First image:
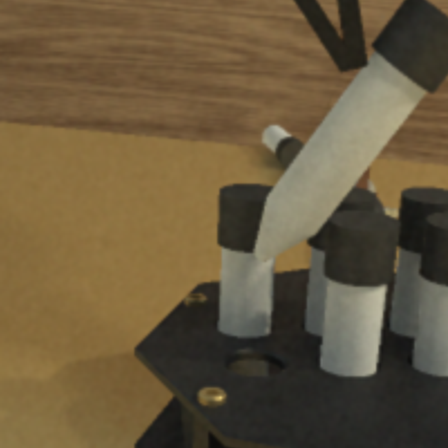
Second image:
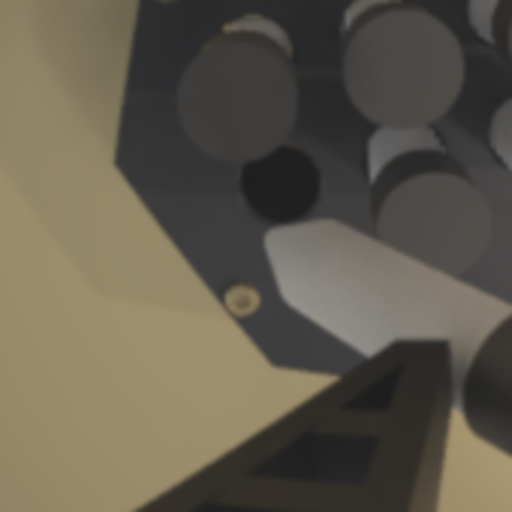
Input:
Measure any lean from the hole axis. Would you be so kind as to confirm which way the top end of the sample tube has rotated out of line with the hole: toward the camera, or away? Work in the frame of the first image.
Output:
Toward
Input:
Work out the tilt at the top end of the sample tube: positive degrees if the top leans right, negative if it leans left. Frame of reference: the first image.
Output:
+32°
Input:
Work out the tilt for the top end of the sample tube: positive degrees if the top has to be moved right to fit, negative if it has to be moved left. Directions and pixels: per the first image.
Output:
-32°
